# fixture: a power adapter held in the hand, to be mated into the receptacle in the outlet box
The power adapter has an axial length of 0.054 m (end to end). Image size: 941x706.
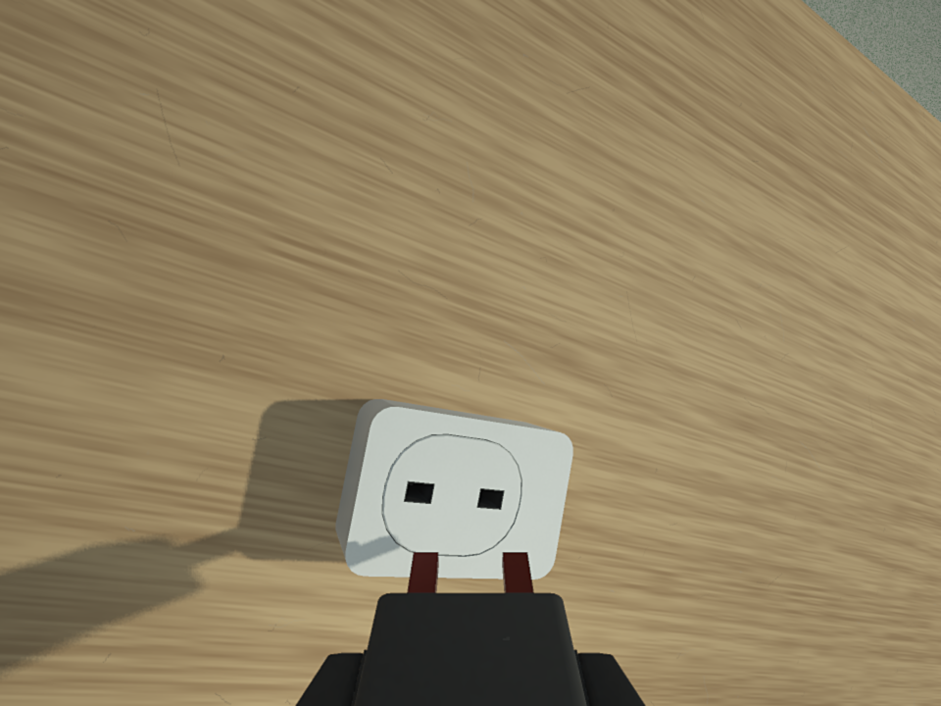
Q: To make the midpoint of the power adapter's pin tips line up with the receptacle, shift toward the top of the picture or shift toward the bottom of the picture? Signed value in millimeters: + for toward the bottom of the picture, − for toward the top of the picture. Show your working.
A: Tip at (470, 557), receptacle at (456, 496)
Gap along the axis ≈ 16.5 mm
Pushed straight in, it lands at (448, 533)
Its miss has a component of 36.0 px toward the bottom of the picture
Scale that way ≈ 3.53 px/mm
Offset = 36.0 / 3.53 = 10.2 mm
Final answer: -10.2
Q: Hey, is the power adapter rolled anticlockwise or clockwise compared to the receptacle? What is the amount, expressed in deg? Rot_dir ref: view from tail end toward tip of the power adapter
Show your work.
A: Across its tip, its midline runs from (413, 557) to (527, 557)
Matched to the receptacle, that would run from (415, 545) to (524, 568)
So it's rolled about 15° anticlockwise
Final answer: anticlockwise, 15°
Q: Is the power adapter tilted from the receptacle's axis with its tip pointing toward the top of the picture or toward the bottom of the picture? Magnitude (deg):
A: up, 19°
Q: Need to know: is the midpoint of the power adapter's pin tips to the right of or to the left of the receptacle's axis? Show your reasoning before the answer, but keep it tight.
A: Tip at (470, 557), receptacle at (456, 496)
Gap along the axis ≈ 16.5 mm
Pushed straight in, it lands at (448, 533)
Its miss has a component of 8.0 px to the left
Scale that way ≈ 3.36 px/mm
Offset = 8.0 / 3.36 = 2.4 mm
Final answer: left
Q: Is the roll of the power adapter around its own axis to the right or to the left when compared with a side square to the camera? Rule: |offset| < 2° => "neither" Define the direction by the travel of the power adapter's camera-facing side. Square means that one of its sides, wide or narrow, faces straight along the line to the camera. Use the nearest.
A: neither
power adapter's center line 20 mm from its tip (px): (470, 627)
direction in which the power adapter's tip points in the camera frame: [0.00, -0.33, 0.94]
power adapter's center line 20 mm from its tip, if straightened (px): (506, 595)
